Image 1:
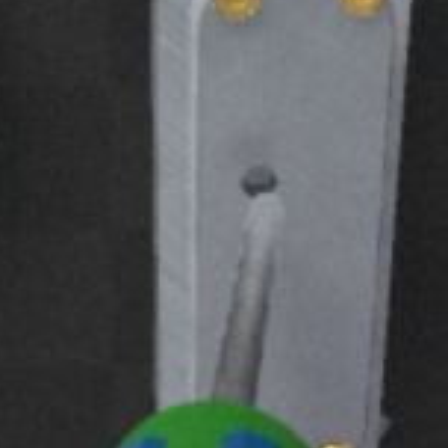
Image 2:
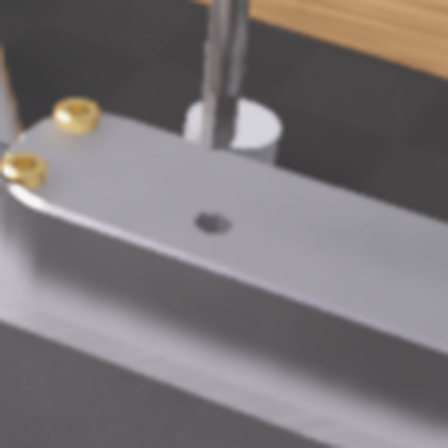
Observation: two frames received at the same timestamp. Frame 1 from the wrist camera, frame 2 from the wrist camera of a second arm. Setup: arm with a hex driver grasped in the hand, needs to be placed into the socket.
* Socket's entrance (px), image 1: x=259, y=182
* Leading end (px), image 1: x=267, y=206
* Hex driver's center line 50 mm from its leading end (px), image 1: x=241, y=353
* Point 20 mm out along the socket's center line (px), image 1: x=271, y=230
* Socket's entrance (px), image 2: x=212, y=223
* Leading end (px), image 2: x=217, y=141
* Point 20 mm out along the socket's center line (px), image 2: x=232, y=103
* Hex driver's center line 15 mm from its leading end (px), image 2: x=225, y=55
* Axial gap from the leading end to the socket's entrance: 1.3 cm
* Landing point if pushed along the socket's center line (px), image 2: x=205, y=220
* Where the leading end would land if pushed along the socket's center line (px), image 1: x=259, y=175

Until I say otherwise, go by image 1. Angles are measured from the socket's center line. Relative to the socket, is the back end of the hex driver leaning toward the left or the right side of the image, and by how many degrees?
Toward the left side, 9 degrees

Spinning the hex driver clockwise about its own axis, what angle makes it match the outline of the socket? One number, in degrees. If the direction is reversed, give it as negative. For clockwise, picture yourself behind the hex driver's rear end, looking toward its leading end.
0

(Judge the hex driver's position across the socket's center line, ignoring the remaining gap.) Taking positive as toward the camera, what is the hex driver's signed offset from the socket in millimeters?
+1 mm

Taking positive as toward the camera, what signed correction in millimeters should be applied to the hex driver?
-1 mm

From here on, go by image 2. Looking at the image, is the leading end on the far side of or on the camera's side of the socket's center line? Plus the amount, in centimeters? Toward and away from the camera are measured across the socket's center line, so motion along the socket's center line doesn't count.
0.0 cm

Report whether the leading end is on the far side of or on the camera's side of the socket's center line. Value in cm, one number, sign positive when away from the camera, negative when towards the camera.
0.0
